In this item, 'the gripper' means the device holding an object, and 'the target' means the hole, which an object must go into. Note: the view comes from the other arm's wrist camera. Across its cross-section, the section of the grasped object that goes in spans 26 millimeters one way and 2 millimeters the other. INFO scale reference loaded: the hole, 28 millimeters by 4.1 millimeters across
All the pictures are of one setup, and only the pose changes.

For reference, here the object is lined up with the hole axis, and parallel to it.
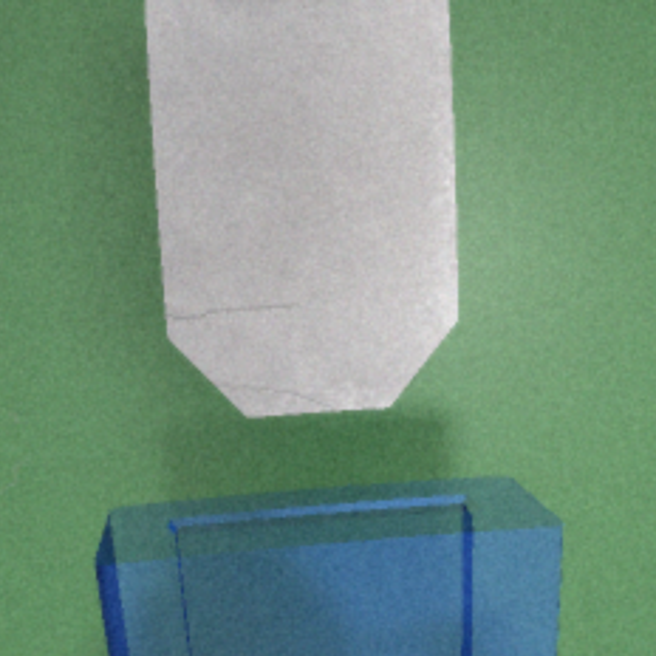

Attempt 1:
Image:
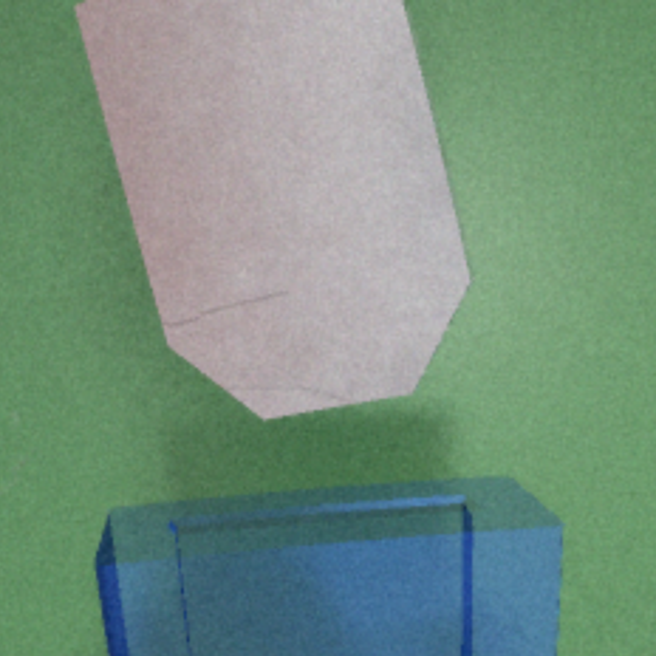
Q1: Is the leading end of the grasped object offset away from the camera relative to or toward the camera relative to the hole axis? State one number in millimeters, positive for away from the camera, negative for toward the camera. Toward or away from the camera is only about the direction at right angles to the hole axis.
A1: -9.8
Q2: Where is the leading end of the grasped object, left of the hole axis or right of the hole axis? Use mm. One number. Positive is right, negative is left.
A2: 1.7
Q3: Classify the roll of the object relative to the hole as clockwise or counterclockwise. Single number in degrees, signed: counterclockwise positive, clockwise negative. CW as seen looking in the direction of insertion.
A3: -26
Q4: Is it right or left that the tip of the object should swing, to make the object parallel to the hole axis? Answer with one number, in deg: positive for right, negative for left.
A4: -11
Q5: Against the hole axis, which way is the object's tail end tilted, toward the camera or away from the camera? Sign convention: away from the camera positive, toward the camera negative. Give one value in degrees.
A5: 1
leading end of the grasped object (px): [337, 405]

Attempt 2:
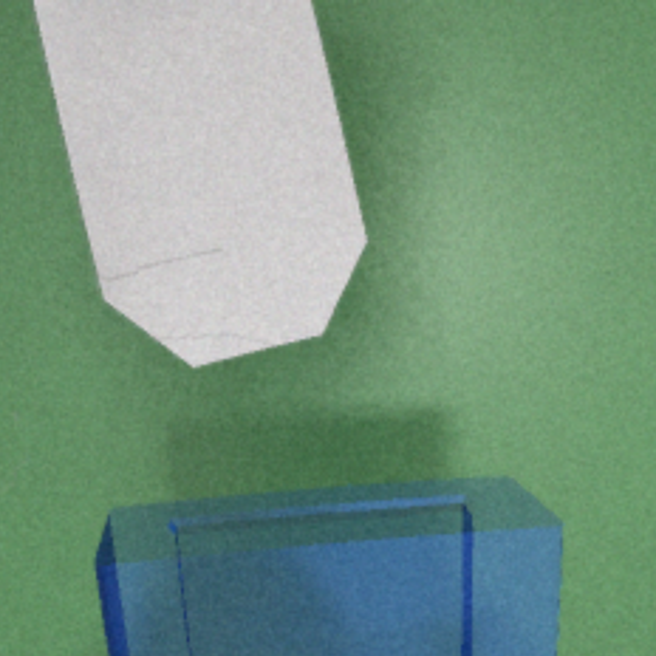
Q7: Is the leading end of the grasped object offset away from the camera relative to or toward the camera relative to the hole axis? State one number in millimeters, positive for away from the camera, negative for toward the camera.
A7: 2.8
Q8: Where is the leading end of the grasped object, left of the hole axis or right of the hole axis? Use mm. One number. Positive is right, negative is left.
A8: -5.3
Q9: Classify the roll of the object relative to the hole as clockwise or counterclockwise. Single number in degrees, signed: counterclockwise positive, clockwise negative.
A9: 18
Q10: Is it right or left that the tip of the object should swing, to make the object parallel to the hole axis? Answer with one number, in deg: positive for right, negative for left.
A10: -9
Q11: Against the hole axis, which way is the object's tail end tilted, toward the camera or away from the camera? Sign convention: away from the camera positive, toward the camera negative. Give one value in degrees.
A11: 4
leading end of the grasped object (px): [257, 350]

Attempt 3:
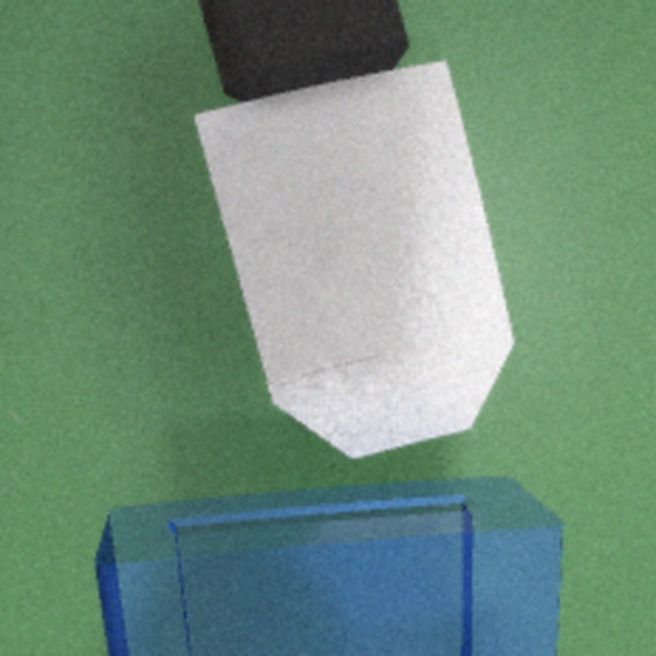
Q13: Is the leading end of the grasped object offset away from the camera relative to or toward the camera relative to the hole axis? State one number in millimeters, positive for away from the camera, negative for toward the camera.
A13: 13.3
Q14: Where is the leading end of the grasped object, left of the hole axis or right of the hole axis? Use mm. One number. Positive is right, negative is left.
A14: 9.0
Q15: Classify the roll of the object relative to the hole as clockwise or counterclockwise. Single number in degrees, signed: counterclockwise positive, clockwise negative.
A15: 0
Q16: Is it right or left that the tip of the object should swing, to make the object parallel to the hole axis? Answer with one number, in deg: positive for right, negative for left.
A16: -12
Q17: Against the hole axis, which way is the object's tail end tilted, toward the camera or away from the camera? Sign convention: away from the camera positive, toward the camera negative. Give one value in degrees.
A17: 2
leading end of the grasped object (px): [411, 442]

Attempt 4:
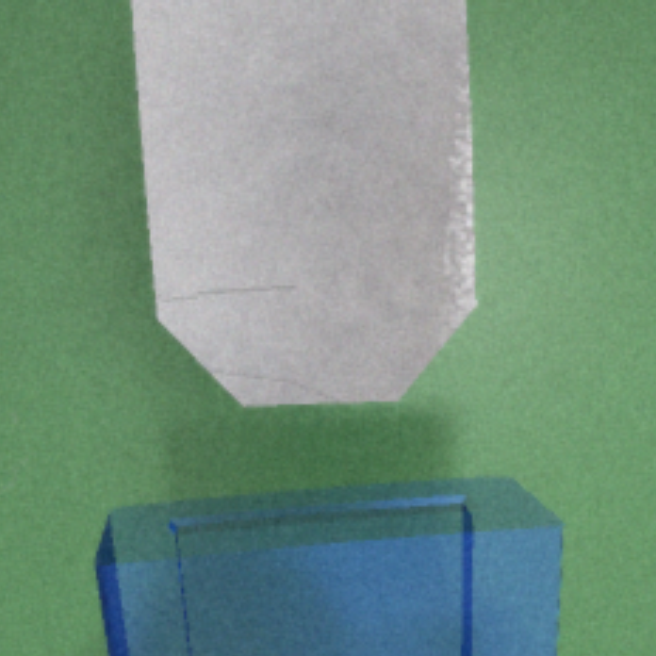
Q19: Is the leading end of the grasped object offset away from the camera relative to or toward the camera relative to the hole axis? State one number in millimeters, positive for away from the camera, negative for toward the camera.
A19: -7.0
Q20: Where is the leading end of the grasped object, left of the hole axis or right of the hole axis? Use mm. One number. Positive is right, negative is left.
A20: 0.2
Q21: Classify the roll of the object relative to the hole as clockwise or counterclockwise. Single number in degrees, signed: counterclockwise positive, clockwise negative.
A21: -13
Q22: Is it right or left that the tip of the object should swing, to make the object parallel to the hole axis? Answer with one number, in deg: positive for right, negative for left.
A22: 0
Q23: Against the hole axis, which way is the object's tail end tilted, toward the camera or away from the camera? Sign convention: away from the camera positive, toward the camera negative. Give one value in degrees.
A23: -2
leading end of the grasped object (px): [320, 402]

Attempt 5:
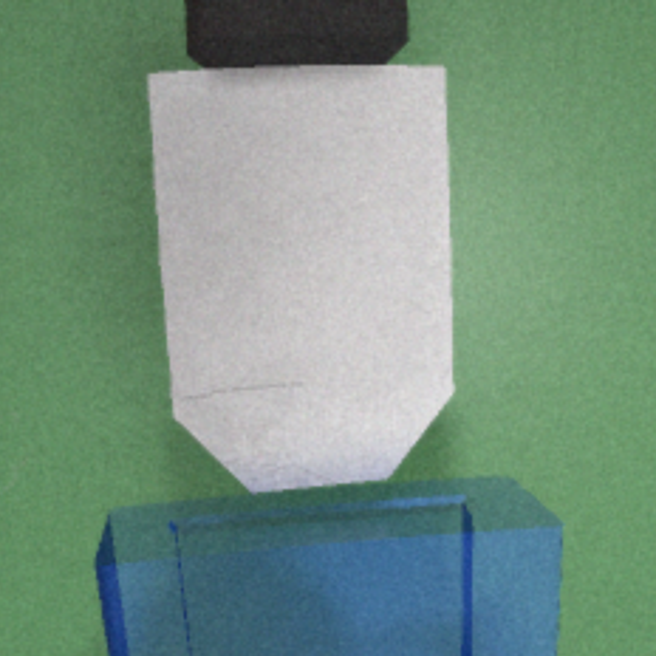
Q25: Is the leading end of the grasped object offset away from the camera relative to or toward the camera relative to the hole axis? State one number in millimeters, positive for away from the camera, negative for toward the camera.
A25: 0.8
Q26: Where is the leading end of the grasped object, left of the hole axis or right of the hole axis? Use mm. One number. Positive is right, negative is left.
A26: -0.2
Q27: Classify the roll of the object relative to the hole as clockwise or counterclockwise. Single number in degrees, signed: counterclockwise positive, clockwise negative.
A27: 5
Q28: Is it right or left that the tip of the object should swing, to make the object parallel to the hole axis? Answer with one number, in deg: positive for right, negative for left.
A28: 0
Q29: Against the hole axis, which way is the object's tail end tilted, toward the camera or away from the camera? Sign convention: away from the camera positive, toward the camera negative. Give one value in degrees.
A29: 0
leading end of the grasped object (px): [319, 484]

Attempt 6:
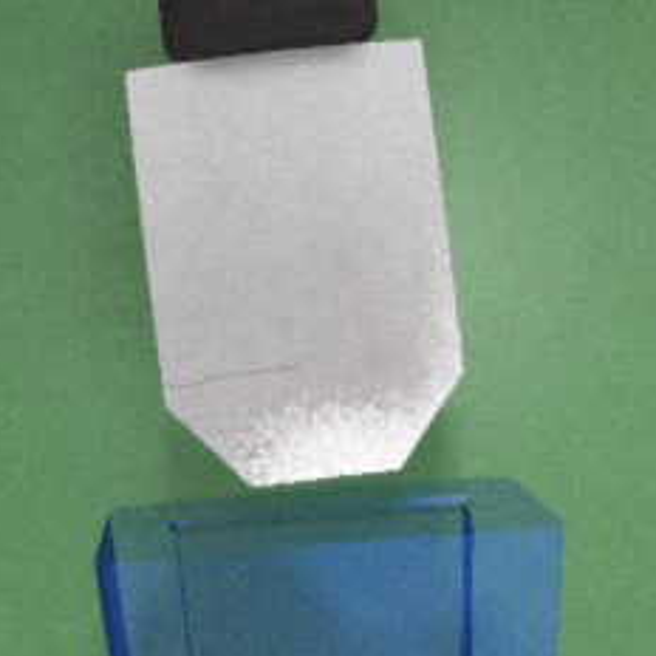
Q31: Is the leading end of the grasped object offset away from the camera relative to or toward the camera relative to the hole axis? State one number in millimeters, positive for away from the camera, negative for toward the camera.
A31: -4.7
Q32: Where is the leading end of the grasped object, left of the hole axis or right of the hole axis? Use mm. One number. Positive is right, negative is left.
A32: 0.4
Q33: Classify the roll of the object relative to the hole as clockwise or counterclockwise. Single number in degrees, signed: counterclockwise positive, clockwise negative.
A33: -3
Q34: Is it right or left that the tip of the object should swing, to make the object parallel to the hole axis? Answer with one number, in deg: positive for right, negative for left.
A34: -4
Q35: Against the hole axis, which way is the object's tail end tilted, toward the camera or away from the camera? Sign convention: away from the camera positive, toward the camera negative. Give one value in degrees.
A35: 10
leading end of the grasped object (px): [325, 476]

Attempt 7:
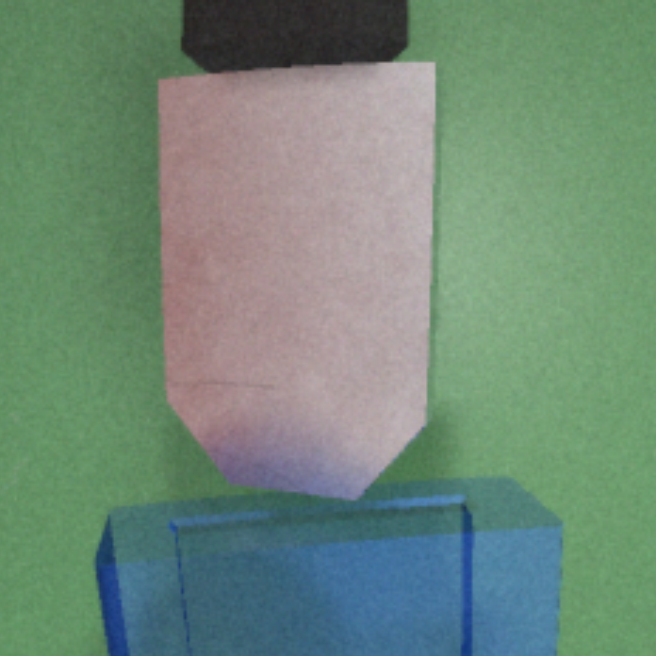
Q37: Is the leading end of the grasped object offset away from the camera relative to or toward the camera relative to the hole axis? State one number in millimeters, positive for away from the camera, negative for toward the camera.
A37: 0.2
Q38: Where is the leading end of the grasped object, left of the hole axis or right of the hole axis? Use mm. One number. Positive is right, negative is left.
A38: -2.7
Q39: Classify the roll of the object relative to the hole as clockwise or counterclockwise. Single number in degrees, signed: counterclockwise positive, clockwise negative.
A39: -31
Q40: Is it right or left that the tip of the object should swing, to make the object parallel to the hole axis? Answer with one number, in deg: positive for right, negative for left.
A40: 3
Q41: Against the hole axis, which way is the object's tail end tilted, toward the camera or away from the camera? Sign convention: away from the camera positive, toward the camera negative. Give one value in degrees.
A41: -1
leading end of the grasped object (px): [293, 490]
